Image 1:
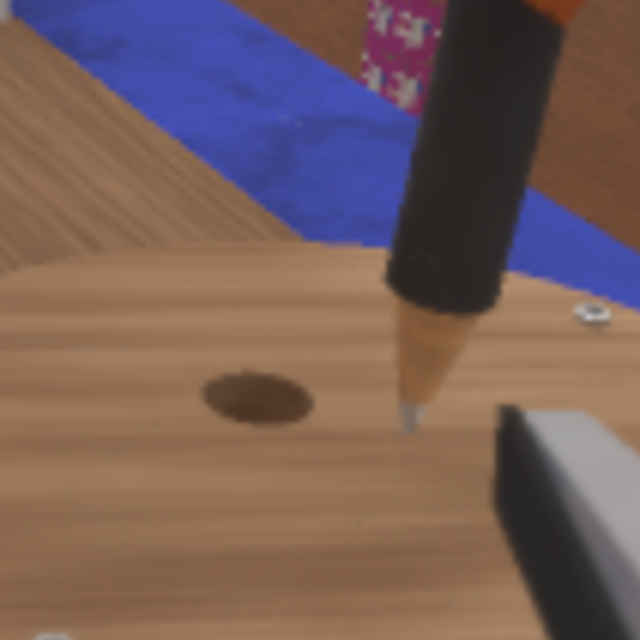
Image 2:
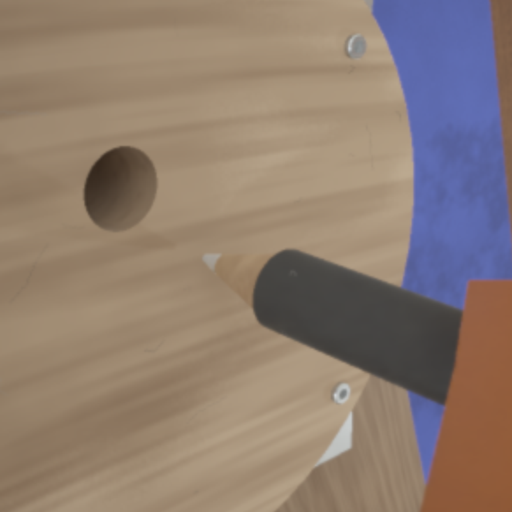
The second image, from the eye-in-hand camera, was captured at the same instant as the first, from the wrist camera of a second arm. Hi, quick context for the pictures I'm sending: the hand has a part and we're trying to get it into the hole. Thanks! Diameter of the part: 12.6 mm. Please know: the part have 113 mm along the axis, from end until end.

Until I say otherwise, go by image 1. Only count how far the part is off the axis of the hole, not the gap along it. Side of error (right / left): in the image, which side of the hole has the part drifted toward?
Right
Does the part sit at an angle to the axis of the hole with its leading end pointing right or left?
Left
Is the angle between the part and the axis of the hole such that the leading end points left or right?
Left
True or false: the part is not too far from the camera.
True
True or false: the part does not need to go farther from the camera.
False
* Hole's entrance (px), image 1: (257, 398)
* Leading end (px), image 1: (406, 432)
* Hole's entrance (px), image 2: (121, 189)
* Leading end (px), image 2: (205, 258)
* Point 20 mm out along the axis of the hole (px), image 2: (194, 214)
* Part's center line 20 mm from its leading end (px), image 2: (290, 292)
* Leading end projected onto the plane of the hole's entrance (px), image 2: (196, 254)
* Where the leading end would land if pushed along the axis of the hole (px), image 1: (403, 453)
